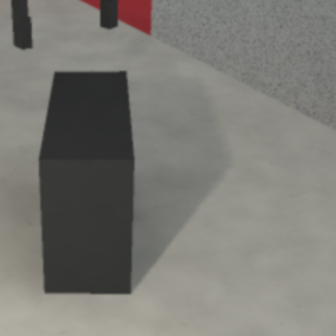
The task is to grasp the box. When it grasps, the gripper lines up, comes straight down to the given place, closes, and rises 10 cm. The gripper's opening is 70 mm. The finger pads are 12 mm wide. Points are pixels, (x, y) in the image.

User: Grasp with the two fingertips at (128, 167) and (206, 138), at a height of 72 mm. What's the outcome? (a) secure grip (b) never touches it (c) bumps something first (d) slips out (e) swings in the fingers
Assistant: c
